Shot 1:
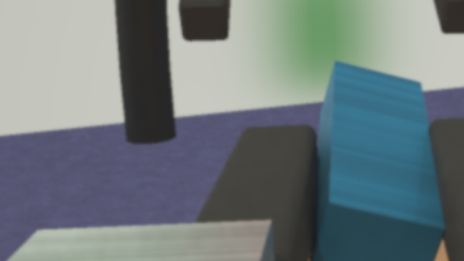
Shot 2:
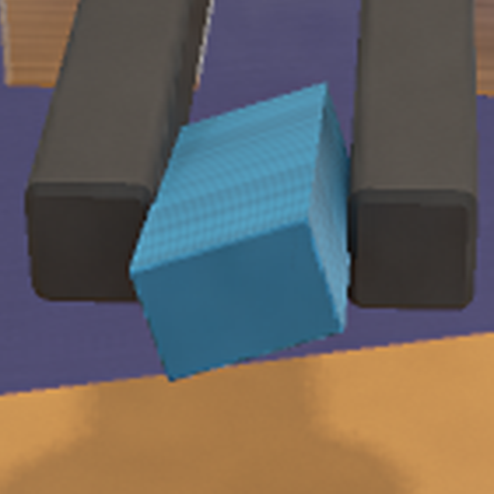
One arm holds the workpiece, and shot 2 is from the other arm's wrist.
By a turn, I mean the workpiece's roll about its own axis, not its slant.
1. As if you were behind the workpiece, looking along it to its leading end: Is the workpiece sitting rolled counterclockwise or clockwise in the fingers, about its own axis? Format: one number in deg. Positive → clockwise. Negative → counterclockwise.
18
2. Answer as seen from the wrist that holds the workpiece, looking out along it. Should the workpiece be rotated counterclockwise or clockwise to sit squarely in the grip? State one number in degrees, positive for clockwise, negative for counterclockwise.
-18
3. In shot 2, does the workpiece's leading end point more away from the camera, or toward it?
toward
